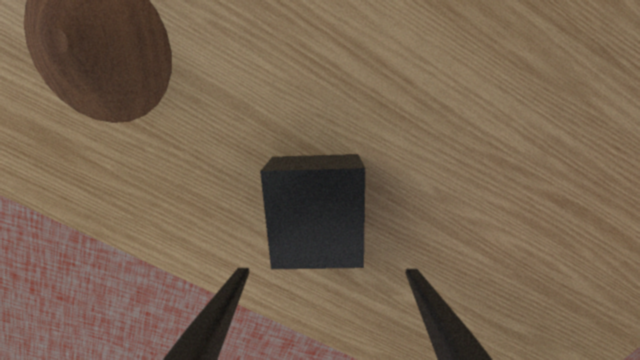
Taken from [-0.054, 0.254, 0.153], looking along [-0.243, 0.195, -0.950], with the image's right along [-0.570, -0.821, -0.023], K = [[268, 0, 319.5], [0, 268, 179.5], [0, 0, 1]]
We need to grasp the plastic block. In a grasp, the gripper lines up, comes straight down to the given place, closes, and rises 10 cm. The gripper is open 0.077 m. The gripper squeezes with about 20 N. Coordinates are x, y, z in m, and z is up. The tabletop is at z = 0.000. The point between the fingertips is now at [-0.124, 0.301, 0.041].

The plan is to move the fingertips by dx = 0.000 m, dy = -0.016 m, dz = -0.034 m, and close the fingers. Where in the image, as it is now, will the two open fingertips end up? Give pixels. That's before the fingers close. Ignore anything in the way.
[285, 222] and [413, 222]

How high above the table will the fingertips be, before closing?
0.007 m

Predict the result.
A finger hits the plastic block on the way in.
